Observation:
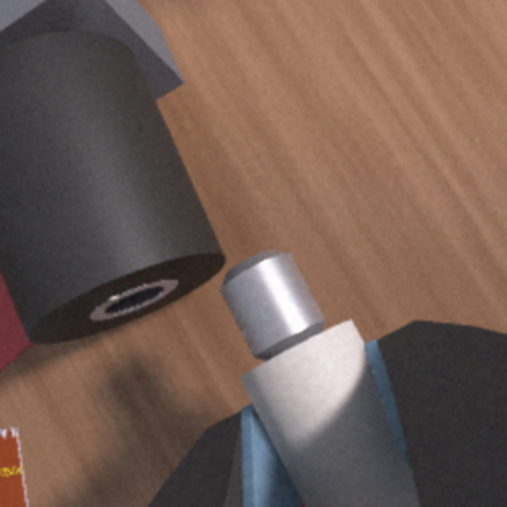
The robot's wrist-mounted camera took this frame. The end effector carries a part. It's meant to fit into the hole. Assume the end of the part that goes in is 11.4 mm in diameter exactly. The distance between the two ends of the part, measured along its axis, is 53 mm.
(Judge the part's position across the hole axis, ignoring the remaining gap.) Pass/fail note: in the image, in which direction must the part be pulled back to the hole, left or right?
Left
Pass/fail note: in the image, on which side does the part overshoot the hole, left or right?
Right
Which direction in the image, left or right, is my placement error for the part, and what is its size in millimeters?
Right, 19.4 mm
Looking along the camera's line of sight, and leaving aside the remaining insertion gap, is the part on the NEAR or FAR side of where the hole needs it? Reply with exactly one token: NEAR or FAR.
NEAR
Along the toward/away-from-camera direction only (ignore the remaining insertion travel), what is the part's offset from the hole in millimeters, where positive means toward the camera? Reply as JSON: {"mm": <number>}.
{"mm": 26.2}
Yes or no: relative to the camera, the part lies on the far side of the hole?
No
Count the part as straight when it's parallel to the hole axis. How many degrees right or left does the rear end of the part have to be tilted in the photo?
4° left.
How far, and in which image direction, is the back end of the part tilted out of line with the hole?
4° to the right
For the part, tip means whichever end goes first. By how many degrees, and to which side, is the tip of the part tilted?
4° to the left
